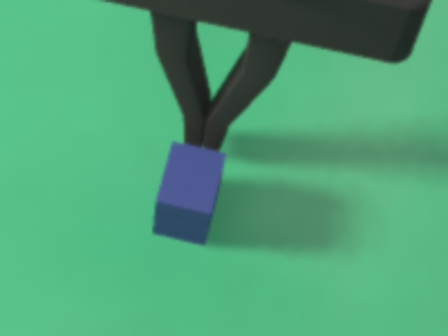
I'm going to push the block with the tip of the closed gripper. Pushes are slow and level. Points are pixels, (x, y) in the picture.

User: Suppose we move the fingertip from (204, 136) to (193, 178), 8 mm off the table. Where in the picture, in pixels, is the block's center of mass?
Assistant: (188, 194)

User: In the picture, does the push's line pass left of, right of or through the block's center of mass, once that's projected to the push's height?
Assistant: Through it

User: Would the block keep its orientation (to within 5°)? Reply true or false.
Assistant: true
